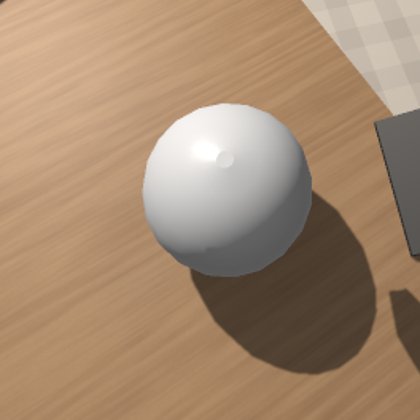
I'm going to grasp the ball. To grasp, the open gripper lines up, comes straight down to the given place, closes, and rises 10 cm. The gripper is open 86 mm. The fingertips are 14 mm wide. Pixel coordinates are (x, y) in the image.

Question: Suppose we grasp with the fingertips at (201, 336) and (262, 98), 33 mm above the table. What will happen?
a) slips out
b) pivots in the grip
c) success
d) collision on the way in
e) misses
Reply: c
